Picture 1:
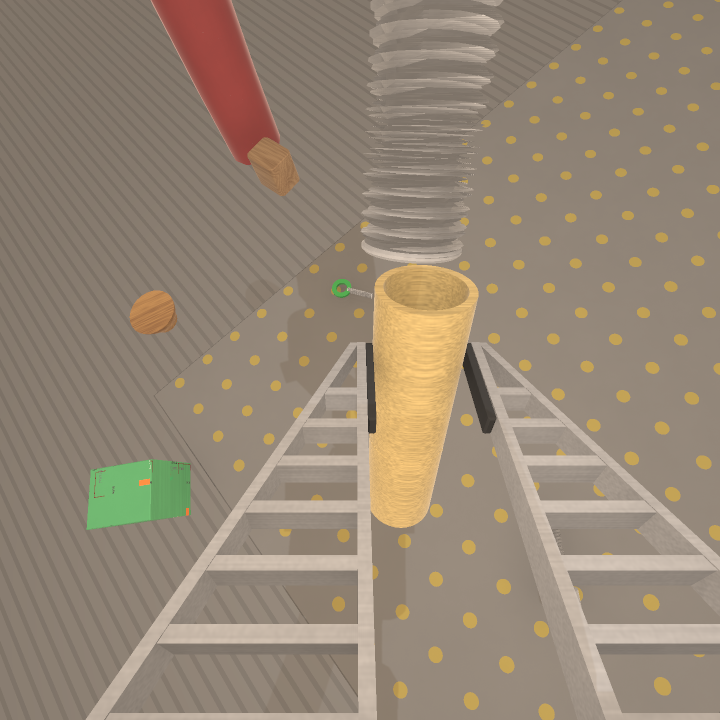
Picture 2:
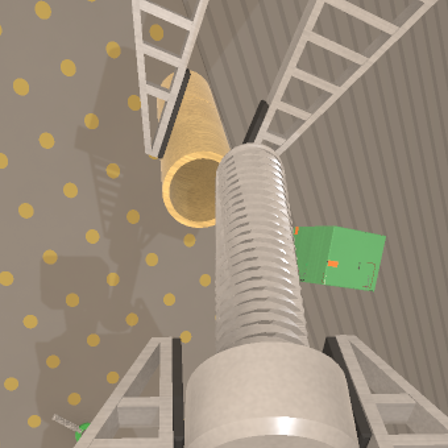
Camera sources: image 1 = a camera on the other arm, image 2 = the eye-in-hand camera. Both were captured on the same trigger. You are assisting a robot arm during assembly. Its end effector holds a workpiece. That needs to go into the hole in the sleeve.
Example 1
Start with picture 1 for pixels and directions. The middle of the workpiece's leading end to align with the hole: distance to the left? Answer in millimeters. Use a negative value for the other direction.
-3.4
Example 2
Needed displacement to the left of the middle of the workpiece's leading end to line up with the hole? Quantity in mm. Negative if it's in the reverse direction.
-3.4
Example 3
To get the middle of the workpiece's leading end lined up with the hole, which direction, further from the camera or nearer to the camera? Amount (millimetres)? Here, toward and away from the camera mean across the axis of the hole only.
13.4 mm further
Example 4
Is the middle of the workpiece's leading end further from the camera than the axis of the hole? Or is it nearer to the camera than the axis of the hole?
nearer
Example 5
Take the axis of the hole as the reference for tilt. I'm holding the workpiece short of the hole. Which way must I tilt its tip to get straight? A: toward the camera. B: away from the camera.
B
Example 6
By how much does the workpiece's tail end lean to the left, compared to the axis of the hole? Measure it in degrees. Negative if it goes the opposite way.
-0.4
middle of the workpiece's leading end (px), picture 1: (410,250)
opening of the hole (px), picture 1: (425,287)
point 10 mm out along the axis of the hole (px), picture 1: (432,239)
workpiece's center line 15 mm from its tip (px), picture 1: (422,138)
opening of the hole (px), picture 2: (201,191)
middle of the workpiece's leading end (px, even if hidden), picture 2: (249,174)
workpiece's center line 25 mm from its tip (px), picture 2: (254,242)
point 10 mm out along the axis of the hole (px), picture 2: (205,208)
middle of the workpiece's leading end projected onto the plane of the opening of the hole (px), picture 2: (241,152)
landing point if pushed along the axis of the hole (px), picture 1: (403,322)
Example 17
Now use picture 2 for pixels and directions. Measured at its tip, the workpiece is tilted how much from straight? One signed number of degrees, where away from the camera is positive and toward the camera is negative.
-6.4°
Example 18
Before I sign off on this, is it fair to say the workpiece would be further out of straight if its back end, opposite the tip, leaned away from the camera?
Yes
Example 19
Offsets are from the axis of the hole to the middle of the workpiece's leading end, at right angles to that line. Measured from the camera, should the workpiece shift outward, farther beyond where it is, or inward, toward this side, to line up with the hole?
Outward
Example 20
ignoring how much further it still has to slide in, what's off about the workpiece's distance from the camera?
it's too close
